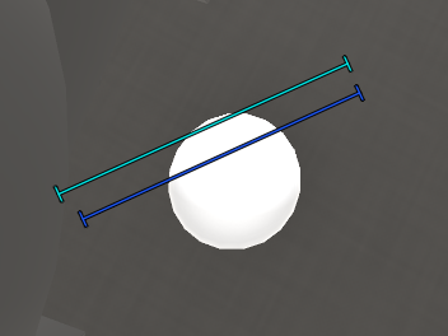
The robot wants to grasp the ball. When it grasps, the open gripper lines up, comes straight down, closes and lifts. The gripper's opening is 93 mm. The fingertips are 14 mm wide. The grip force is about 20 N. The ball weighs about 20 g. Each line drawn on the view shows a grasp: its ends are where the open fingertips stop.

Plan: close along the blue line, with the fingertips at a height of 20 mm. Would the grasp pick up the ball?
Yes.
